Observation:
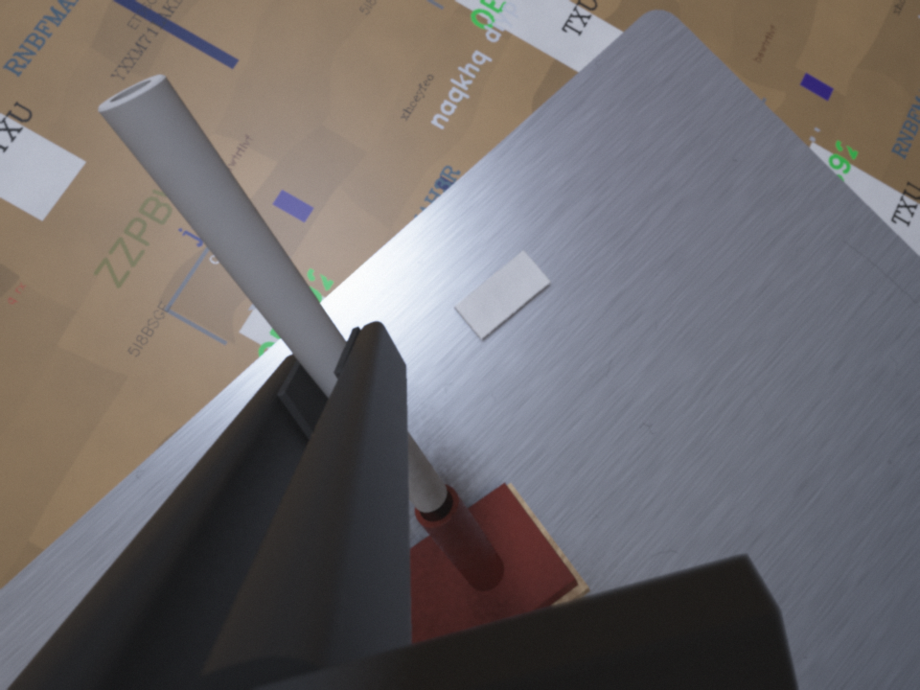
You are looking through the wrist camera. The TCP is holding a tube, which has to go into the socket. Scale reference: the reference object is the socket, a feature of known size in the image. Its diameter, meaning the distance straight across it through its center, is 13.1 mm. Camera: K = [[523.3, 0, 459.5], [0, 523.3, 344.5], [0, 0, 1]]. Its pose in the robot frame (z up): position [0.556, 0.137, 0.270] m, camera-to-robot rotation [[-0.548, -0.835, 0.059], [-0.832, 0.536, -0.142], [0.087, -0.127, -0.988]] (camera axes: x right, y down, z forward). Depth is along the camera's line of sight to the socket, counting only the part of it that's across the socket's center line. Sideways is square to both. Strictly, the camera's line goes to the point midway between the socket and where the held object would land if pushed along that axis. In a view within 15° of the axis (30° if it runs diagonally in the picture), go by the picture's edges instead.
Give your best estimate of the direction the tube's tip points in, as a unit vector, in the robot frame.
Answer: [-0.70, 0.00, -0.71]
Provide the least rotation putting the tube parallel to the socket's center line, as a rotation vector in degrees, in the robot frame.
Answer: [0, 0, 0]
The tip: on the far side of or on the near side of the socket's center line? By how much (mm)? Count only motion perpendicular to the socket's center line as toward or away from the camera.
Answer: 6 mm to the near side
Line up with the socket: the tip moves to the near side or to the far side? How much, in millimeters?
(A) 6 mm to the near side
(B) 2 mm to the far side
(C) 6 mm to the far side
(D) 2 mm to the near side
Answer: C
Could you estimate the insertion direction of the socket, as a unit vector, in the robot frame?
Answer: [-0.70, 0.00, -0.71]
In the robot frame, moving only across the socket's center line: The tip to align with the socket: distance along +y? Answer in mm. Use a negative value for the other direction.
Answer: 1
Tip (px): [429, 495]
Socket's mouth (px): [436, 504]
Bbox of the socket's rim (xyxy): [419, 488, 453, 521]
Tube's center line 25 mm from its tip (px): [400, 455]
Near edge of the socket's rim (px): [445, 516]
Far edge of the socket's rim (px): [427, 492]
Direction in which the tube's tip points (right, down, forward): [0.32, 0.68, 0.66]
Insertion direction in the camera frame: [0.32, 0.68, 0.66]
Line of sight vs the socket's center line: 36 degrees
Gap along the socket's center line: 14 mm
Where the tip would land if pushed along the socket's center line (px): [444, 514]
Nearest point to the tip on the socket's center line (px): [421, 485]
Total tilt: 0 degrees
